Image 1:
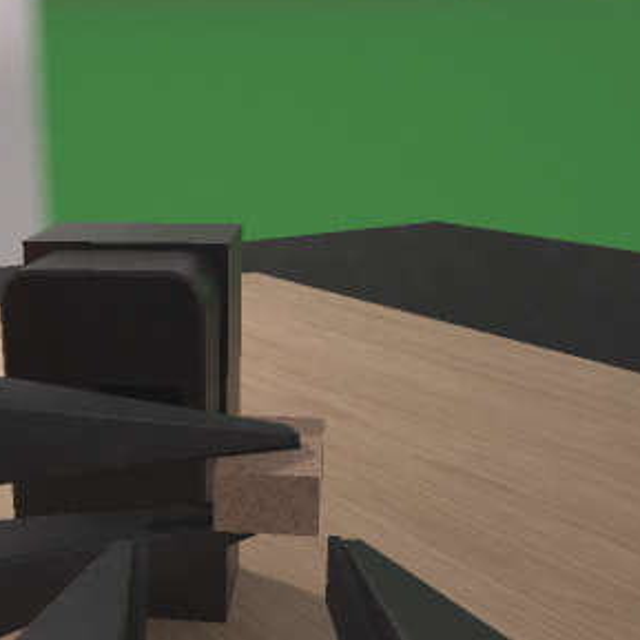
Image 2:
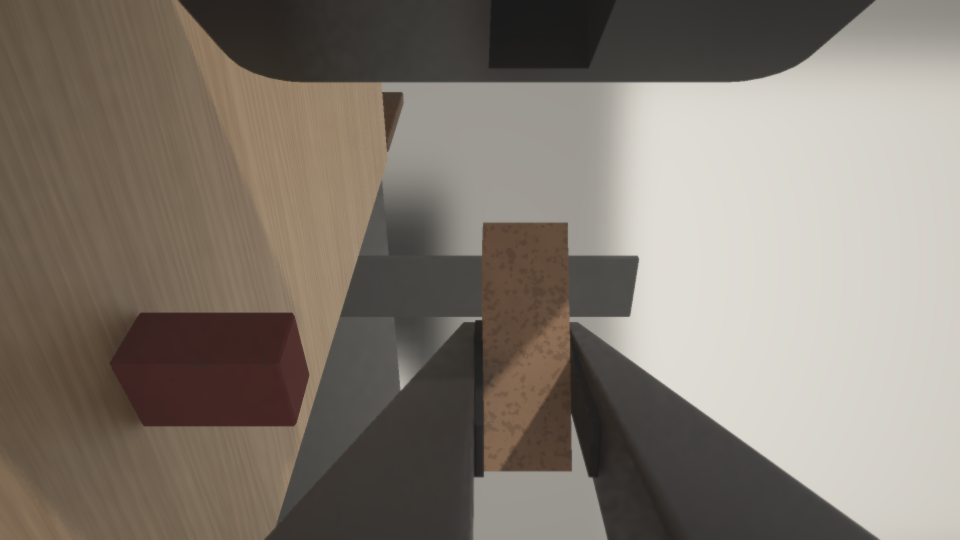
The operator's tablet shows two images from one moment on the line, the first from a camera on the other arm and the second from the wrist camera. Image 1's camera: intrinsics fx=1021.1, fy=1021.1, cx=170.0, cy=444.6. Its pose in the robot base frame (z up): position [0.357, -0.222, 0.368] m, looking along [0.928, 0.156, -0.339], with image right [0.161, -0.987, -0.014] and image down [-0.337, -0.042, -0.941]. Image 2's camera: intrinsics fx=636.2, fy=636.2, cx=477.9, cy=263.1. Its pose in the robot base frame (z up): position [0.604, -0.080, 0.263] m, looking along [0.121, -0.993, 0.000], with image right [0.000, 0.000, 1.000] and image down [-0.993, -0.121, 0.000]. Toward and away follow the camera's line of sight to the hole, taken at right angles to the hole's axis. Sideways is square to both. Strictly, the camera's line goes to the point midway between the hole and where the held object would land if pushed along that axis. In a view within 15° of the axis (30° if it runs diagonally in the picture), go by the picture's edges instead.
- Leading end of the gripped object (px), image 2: (520, 233)
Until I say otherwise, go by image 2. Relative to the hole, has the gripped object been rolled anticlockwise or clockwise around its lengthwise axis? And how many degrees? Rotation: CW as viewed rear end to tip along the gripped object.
0.0 deg
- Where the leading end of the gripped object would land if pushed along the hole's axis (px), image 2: (519, 131)
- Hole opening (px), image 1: (140, 410)
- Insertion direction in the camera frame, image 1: [0.16, -0.34, 0.93]
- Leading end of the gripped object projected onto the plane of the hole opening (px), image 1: (282, 418)
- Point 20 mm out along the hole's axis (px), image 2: (549, 169)
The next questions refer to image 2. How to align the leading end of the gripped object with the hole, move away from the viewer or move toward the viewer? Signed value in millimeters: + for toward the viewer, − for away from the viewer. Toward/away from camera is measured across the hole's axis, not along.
42.8
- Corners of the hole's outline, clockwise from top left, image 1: (98, 383), (181, 386), (182, 436), (100, 433)
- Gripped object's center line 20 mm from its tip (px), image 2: (521, 333)
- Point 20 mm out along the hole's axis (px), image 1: (127, 431)
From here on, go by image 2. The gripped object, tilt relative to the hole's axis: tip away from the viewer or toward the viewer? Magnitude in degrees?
0.0 deg
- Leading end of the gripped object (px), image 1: (277, 442)
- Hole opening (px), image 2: (547, 29)
